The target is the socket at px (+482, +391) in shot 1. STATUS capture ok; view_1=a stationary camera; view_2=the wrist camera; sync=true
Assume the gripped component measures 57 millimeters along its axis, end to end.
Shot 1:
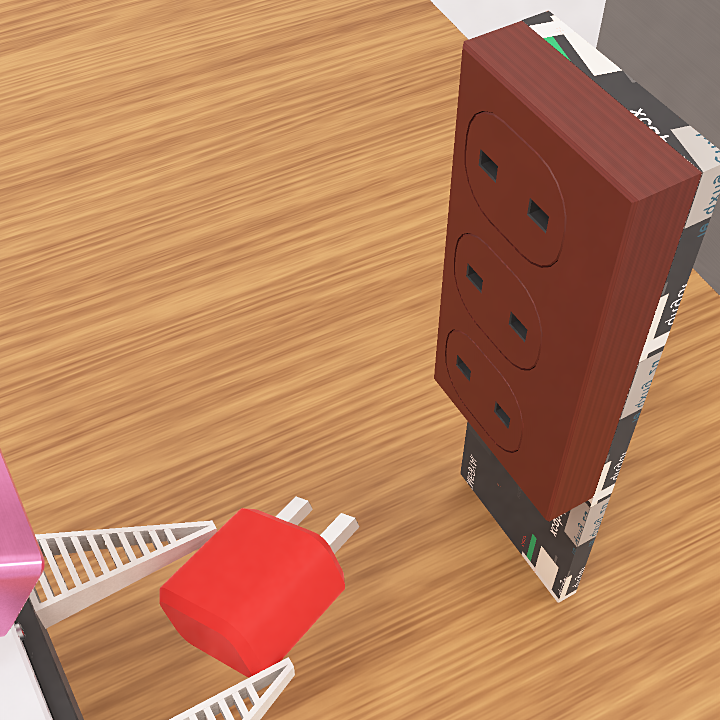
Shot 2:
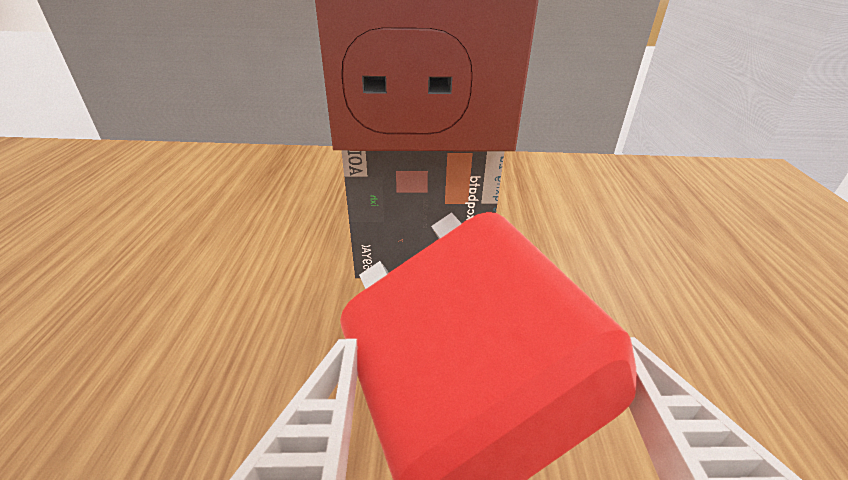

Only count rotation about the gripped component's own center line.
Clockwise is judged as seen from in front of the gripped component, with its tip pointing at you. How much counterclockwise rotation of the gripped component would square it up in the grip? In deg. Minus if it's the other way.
27
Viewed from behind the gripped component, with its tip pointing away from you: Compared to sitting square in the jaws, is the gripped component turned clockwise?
No
